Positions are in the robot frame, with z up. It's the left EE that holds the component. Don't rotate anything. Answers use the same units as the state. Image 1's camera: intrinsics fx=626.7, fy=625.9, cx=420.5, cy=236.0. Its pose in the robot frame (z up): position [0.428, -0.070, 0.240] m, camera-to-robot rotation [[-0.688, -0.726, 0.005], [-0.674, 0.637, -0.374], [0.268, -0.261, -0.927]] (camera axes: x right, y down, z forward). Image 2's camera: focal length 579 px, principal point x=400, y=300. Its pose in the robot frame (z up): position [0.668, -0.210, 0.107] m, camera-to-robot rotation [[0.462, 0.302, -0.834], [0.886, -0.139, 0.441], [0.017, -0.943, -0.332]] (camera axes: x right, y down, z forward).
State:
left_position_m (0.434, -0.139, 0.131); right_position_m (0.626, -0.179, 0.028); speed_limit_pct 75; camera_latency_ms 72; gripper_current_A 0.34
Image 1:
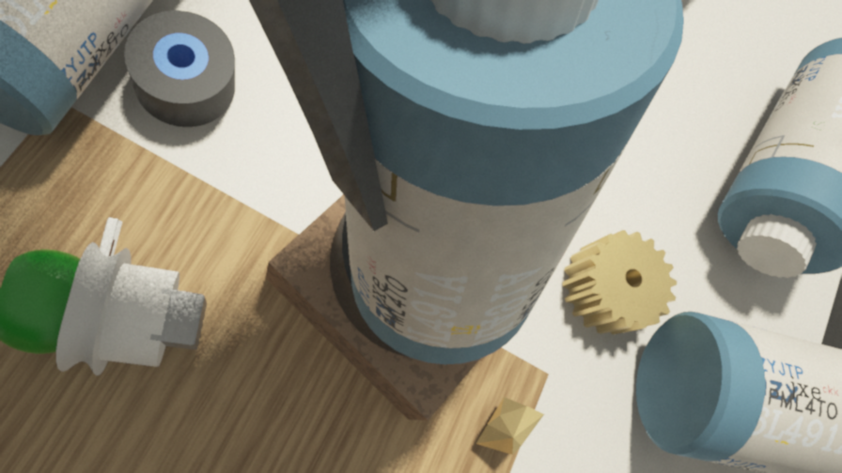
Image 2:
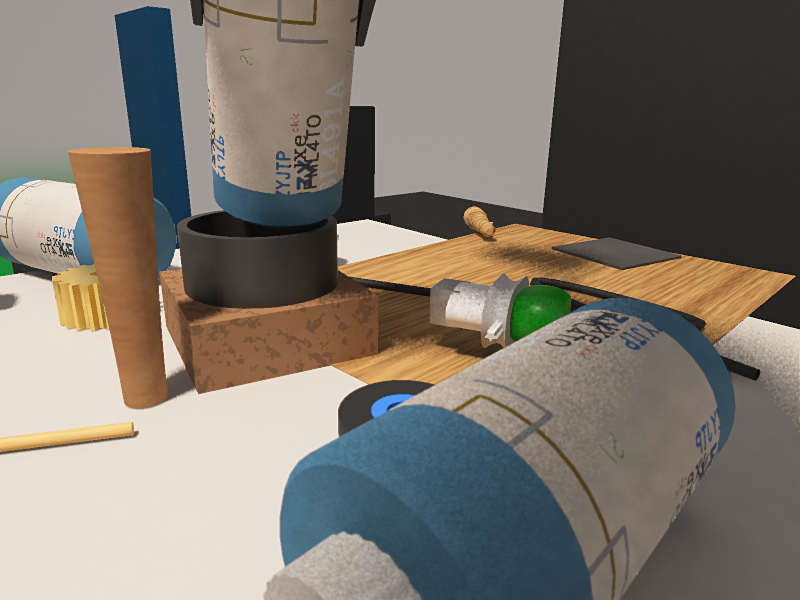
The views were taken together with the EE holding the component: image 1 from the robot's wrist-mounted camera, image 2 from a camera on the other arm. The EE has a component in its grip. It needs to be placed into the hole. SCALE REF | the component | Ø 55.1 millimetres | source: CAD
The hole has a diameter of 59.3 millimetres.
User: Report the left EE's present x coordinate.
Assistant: 0.434 m
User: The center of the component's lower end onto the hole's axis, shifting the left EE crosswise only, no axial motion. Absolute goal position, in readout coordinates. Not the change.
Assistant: (0.440, -0.150, 0.131)
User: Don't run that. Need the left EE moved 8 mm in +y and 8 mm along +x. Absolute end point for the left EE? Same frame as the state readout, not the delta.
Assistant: (0.442, -0.131, 0.131)
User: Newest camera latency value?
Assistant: 72 ms
